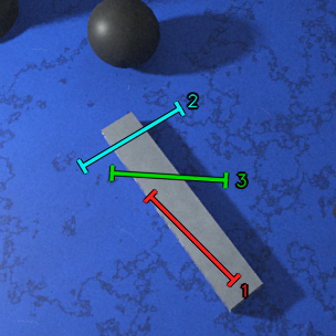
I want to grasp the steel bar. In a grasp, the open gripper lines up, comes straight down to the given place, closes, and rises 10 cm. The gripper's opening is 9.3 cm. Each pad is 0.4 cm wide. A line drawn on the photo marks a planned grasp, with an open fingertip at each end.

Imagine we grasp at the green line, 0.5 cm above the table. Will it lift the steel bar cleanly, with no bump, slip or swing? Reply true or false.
false
